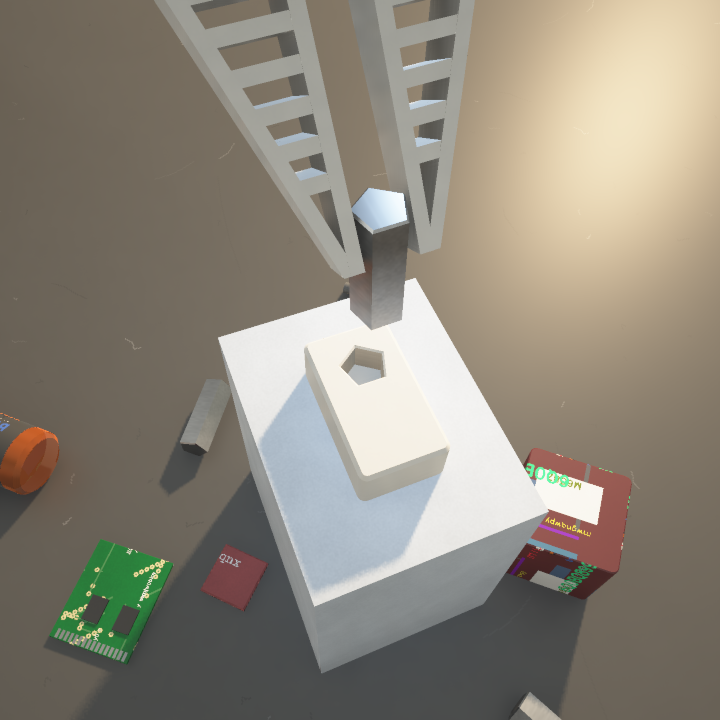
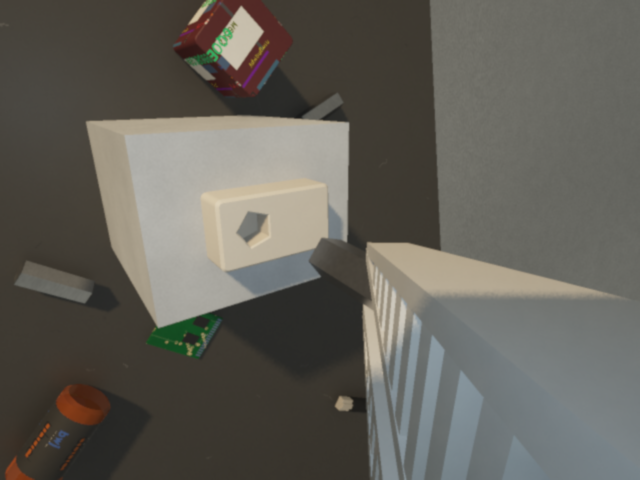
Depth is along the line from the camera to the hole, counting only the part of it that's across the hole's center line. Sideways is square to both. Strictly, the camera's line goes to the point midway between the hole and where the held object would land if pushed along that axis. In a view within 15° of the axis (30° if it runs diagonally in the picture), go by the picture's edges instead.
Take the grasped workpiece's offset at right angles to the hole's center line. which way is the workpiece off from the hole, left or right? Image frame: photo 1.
right
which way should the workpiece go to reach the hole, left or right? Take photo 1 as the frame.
left
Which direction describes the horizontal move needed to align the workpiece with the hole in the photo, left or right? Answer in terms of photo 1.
Left
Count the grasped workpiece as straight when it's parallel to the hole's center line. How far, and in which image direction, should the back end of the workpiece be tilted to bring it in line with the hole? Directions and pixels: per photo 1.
2° to the right
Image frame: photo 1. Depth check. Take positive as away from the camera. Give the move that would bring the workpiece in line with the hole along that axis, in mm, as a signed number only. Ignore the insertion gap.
+6.1
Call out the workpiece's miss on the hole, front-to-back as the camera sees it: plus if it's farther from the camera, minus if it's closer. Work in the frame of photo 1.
-6.1 mm
